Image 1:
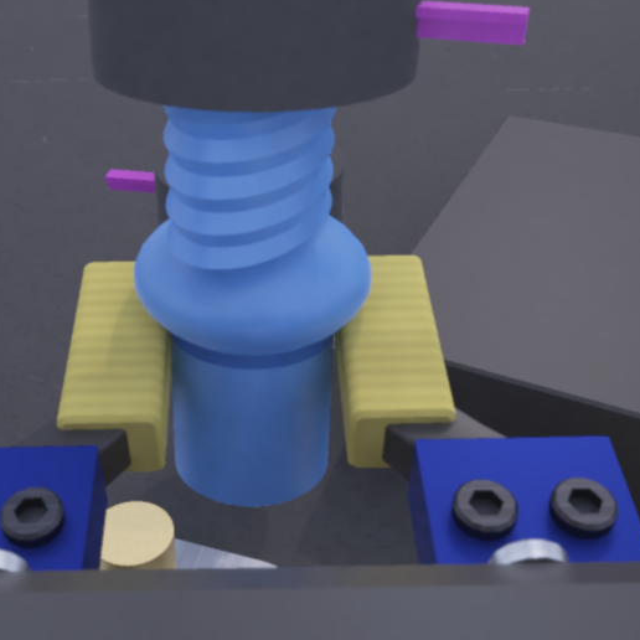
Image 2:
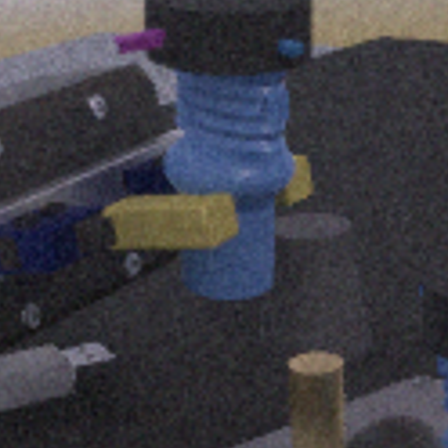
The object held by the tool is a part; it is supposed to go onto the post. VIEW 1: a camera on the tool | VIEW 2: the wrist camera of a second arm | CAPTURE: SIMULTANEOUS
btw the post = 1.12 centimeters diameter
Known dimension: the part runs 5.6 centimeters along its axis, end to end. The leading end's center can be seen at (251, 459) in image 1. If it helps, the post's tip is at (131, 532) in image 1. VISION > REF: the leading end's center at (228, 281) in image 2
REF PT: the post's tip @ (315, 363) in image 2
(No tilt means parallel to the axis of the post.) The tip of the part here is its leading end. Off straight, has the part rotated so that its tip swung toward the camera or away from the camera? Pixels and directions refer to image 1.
Toward the camera

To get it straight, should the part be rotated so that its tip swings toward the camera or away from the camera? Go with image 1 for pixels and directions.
Away from the camera

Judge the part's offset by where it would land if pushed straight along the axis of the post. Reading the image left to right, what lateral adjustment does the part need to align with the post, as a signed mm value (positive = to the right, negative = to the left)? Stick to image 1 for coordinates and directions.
-15 mm

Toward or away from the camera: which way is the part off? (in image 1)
Toward the camera

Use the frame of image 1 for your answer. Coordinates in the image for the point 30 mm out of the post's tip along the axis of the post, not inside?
(109, 352)

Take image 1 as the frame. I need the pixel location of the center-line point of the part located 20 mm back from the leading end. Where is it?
(252, 302)

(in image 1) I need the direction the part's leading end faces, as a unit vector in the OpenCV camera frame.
[0.00, 0.89, 0.45]

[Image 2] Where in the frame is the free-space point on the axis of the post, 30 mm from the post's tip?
(308, 219)

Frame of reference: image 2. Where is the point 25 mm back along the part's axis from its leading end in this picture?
(229, 157)

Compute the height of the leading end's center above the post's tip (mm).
21

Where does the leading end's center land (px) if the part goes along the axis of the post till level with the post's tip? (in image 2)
(235, 384)

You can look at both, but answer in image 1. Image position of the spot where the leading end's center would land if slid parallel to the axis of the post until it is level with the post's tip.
(254, 584)
